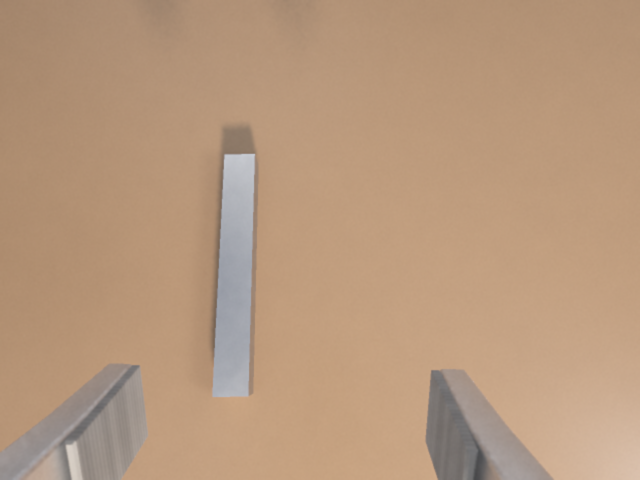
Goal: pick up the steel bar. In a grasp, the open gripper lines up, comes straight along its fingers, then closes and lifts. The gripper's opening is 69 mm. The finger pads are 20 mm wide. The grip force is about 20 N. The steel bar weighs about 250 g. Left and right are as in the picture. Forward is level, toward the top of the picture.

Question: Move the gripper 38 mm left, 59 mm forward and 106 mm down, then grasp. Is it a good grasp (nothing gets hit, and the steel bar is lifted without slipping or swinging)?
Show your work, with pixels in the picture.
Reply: Open fingertips: (175, 262) and (301, 263)
Their height above the table: 11 mm
Way in: clear.
The fingers overlap it by 9 mm from their tips.
Width at the pads: 17 mm
Once gripped, the pads press on it head-on.
Weight: about 250 g
Center of mass: (238, 267)
The pads can hold that.
Answer: Yes

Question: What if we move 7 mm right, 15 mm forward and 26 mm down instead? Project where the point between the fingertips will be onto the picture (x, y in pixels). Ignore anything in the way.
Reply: (317, 343)

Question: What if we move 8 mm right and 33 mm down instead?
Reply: (318, 390)

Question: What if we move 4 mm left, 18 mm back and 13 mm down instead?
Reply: (273, 468)

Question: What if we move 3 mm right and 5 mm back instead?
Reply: (298, 424)
